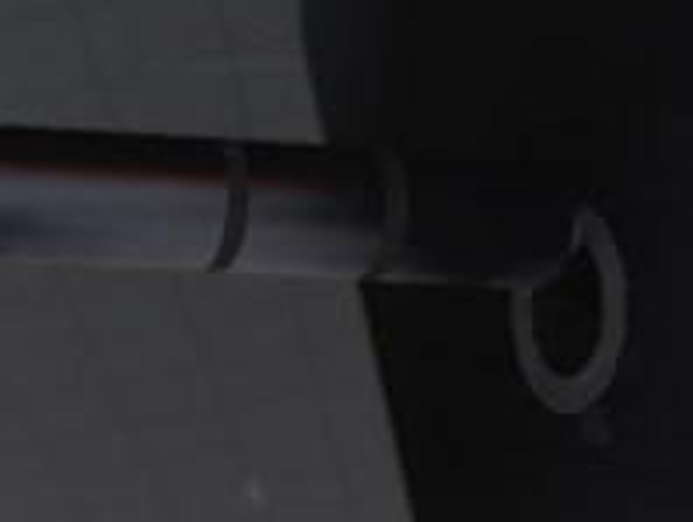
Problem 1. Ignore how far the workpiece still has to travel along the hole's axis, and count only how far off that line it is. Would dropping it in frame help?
Yes

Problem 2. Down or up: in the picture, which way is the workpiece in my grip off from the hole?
up

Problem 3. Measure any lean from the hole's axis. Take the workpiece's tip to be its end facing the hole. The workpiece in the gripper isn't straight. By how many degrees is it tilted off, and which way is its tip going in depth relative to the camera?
3°, tip away from the camera

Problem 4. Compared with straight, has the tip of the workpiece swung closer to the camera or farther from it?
farther

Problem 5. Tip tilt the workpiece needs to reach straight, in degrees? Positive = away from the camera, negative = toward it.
-3°

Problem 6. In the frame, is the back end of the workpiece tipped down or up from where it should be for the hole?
up

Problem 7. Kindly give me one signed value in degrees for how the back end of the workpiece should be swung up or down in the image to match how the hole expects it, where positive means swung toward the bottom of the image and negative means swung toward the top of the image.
+2°

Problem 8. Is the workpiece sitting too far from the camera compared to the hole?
No

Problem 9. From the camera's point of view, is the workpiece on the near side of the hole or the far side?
The near side.

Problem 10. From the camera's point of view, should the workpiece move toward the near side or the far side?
Toward the far side.
